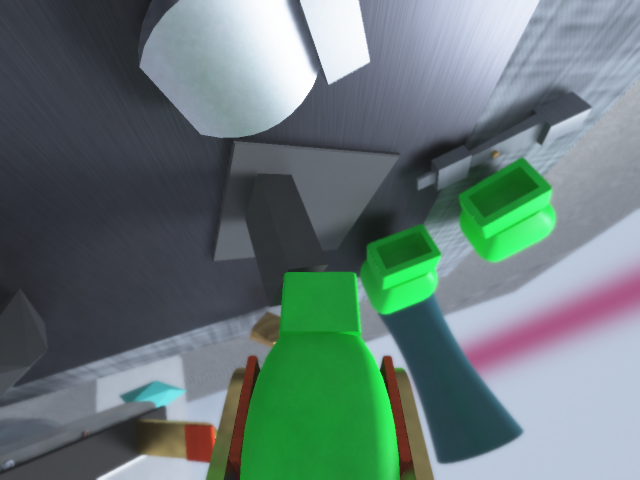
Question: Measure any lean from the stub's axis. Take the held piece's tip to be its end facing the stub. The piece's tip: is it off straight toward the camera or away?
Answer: Away, by 9°.

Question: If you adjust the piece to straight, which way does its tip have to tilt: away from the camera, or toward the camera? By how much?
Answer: Toward the camera, 9 degrees

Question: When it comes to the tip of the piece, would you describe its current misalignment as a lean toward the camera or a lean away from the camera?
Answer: Away

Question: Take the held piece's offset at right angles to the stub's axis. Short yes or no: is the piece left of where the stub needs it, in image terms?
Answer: No

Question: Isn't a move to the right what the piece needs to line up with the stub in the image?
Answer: No

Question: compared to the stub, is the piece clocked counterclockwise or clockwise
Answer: counterclockwise

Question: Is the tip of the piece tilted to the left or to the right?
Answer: The tip is tilted to the right.

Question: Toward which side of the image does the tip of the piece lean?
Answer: Right

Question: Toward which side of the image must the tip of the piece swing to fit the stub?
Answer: Left

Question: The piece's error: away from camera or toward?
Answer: Away from the camera.
